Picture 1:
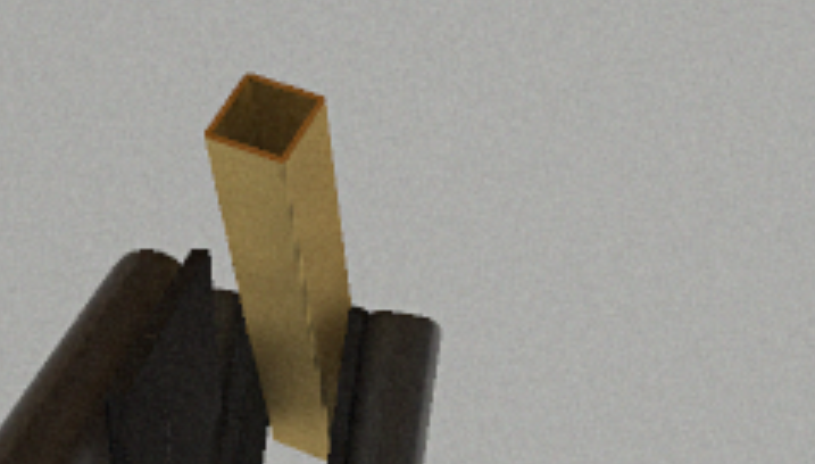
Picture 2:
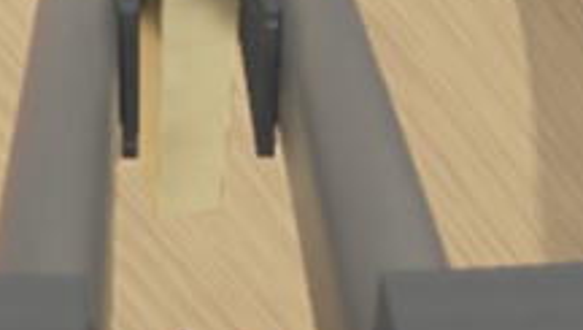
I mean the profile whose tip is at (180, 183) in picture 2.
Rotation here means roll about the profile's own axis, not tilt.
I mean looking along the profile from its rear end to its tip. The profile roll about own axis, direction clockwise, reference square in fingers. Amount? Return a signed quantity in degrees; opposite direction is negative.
-14
